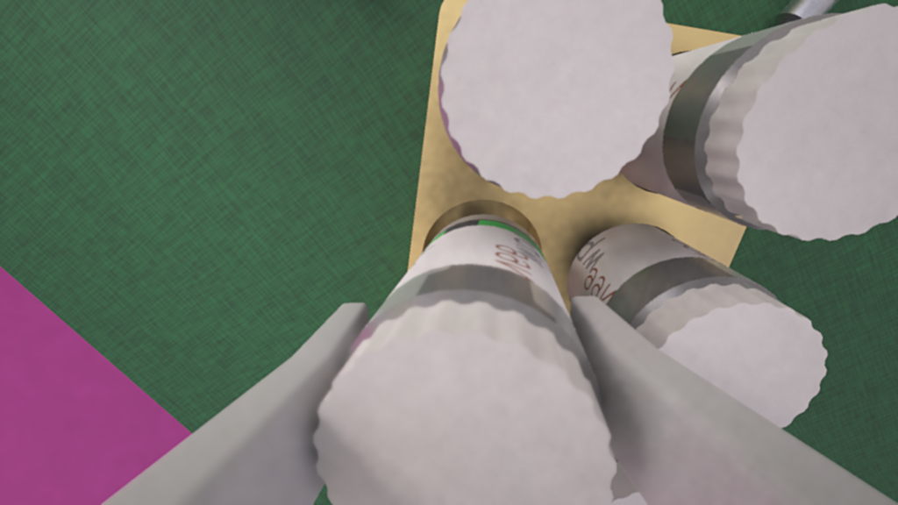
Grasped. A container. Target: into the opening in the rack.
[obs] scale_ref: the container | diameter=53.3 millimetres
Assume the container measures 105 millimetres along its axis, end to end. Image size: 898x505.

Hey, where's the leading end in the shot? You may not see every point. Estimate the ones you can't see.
(483, 274)
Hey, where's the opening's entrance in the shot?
(481, 258)
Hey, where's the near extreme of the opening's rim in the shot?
(472, 200)
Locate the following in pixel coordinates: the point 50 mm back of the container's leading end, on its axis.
(476, 324)
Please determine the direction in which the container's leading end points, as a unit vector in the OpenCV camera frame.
[0.13, -0.25, 0.96]
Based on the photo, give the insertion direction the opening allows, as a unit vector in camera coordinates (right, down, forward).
[0.02, -0.34, 0.94]
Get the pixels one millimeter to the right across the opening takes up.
2.2
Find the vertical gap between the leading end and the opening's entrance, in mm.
10.3 mm
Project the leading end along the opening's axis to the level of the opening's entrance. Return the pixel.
(482, 265)
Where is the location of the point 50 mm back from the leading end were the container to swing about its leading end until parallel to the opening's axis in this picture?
(493, 337)
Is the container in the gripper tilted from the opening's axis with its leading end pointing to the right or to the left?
Right
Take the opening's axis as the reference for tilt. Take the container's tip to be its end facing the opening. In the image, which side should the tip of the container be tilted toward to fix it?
Left
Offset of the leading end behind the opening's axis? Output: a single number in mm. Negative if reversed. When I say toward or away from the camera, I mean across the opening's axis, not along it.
3.4
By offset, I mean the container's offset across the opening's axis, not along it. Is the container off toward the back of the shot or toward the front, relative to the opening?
Toward the back
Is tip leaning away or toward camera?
away
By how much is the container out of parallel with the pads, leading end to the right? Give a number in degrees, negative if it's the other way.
6
